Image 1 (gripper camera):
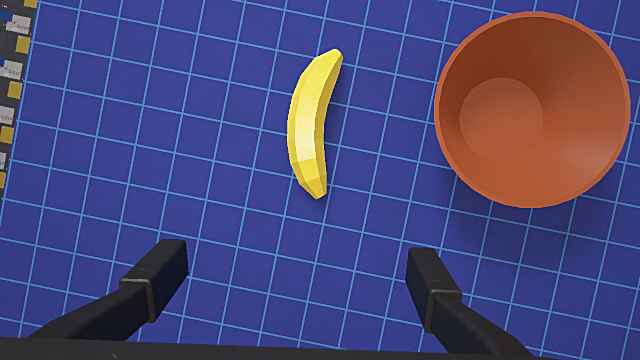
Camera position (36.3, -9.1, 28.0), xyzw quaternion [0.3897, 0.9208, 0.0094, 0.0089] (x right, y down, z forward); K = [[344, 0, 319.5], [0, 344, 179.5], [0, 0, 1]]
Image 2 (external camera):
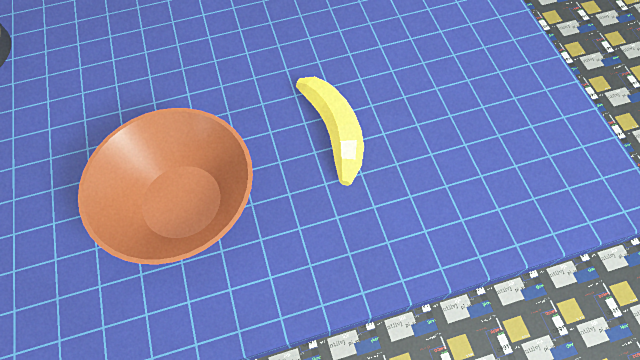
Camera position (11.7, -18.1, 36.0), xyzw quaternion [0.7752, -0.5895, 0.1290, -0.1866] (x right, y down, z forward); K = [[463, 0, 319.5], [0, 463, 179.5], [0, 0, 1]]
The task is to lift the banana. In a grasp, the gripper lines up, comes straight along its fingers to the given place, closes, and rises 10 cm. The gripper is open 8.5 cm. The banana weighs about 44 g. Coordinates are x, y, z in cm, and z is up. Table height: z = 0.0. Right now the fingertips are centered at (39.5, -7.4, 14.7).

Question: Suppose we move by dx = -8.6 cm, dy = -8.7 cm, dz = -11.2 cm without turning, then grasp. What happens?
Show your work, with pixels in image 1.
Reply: Open fingertips: (245, 46) and (365, 49)
Their height above the table: 3.4 cm
Way in: clear.
Between the pads: nothing. They close 1.4 cm short of it.
Answer: The fingers miss it, and close on air.
